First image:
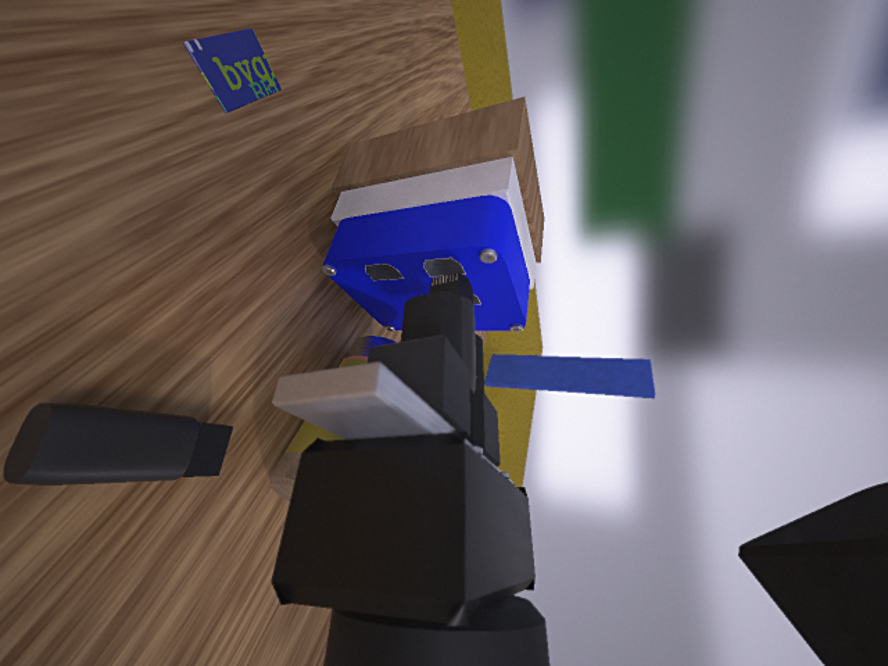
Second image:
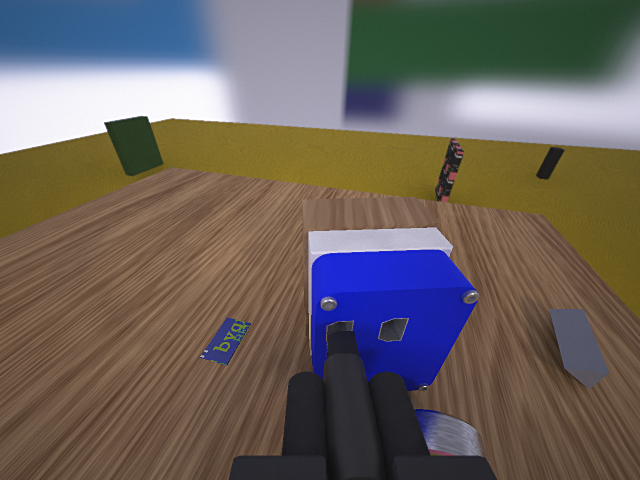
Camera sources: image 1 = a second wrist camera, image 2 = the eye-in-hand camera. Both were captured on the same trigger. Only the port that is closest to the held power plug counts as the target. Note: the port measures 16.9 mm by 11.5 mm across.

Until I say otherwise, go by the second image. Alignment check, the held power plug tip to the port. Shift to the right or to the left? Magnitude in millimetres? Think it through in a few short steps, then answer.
Leading end at [339, 345], port at [339, 333]
Gap along the axis ≈ 9.8 mm
Pushed straight in, it lands at [336, 326]
Its miss has a component of 1.4 px to the left
Scale that way ≈ 2.14 px/mm
Offset = 1.4 / 2.14 = 0.7 mm
Answer: Right, 0.7 mm
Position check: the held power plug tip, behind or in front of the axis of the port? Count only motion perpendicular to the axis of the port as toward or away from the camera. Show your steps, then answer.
The second image: leading end at [339, 345], port at [339, 333]
The first image: leading end at [449, 283], port at [442, 267]
Let g be the gap along the axis, d the offset away from the second image's camera, and s the offset to the right in the second image
s ≈ -0.7 mm
In the second image it looks 4.8 mm out along the axis: 0.83 g + 0.56 d = 4.8
In the first image it looks 4.2 mm across the axis (right is positive): -0.79 d + 0.61 s = 4.2
Solving: g = 9.7 mm, d = -5.9 mm
Answer: In front
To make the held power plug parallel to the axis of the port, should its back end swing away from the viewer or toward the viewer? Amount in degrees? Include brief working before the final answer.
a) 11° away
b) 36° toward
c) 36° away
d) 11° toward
If it were straight, the held power plug would be seen about 58° from end-on
It's seen about 47° from end-on
Its back end leans 58 - 47 = 11° toward the viewer, so its leading end points away from the viewer
Answer: a
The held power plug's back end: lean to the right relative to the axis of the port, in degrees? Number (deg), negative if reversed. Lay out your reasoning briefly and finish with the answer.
Leading end at [339, 345]
30 mm back along its center line: [349, 419]
If it were straight, that would be at [353, 428]
The difference has a component of 3.2 px to the left
At about 3.08 px/mm, that's 3.2 / 3.08 = 1.0 mm
Its back end leans asin(1.0 / 30) = 2° that way, so its leading end points to the right
Answer: -2
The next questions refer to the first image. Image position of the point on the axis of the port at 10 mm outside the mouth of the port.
[438, 286]
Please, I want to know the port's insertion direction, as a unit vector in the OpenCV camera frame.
[0.19, -0.89, 0.40]
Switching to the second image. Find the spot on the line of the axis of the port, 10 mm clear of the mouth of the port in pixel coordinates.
[342, 353]
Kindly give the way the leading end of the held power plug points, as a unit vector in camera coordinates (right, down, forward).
[0.00, -0.40, 0.92]
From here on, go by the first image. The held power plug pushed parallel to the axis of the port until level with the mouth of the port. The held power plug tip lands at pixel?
[453, 264]
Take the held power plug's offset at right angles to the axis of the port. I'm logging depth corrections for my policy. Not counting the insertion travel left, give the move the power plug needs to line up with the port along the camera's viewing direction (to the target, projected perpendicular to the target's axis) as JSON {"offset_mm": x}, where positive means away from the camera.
{"offset_mm": 4.0}
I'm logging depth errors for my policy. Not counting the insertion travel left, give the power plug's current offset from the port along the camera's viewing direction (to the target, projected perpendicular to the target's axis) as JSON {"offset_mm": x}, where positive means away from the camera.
{"offset_mm": -4.0}
